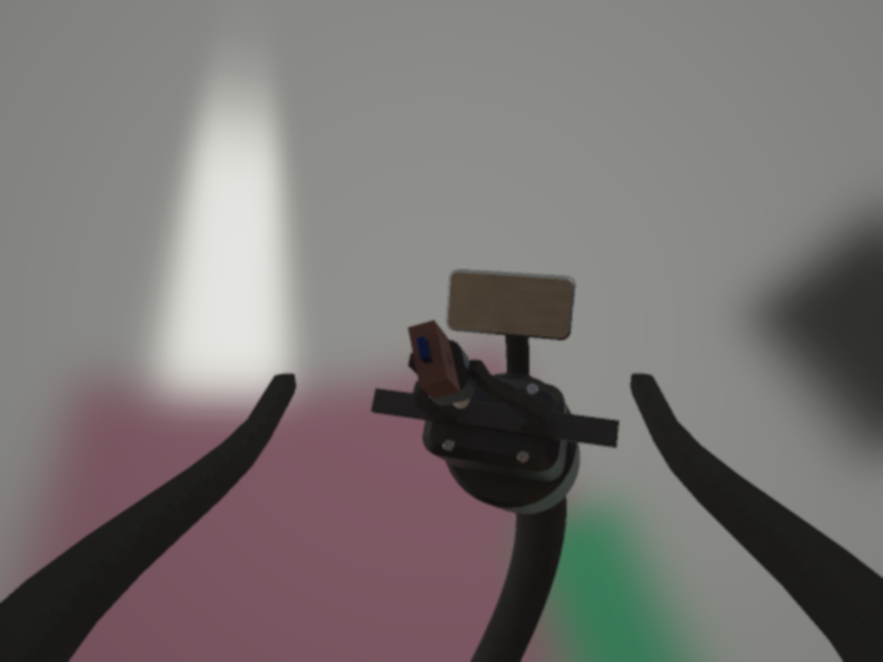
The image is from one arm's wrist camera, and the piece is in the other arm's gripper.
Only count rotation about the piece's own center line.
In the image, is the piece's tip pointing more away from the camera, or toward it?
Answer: toward

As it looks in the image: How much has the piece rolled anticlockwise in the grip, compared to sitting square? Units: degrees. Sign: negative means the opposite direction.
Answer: +22
